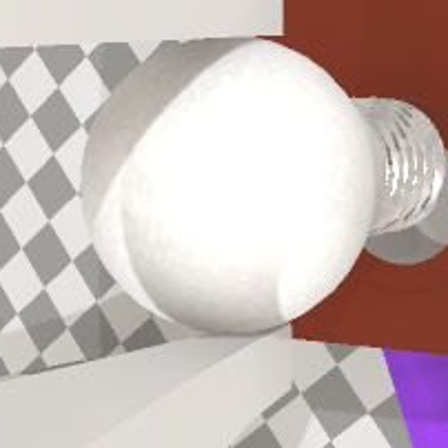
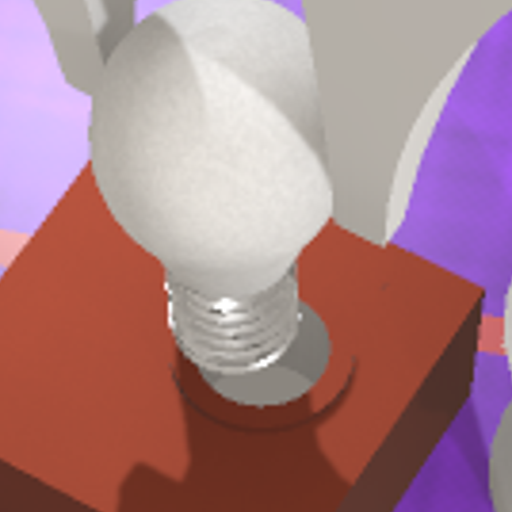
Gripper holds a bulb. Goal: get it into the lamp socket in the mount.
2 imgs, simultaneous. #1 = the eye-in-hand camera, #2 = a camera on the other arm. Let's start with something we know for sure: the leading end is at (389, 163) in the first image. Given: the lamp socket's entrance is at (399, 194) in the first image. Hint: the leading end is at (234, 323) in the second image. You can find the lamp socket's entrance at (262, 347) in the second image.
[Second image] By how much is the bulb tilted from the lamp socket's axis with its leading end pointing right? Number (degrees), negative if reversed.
1.3

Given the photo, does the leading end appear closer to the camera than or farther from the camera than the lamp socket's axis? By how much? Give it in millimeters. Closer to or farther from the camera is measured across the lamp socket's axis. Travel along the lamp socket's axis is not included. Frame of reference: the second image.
Farther, 2.2 mm

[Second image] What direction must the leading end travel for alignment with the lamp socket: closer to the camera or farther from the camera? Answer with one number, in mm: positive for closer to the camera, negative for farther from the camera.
2.2

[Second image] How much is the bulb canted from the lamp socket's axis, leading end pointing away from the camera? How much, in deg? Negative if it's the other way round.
-0.6
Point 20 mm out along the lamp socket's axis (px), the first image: (320, 211)
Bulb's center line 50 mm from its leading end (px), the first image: (148, 192)
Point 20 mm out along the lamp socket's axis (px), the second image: (261, 253)
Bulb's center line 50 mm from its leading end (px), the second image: (216, 52)
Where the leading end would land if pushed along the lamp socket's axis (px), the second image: (235, 334)
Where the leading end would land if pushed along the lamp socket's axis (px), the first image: (397, 161)

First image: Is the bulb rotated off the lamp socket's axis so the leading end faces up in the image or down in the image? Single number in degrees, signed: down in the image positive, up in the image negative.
1.4
